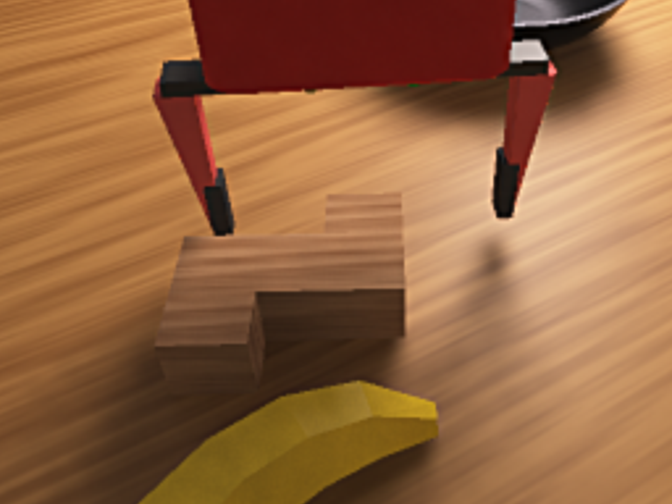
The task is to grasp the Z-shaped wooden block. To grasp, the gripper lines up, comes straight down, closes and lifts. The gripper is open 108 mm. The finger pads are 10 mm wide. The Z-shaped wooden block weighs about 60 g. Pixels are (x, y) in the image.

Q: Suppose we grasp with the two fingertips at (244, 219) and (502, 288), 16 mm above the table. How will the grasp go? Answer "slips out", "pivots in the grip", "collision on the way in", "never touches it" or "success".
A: success
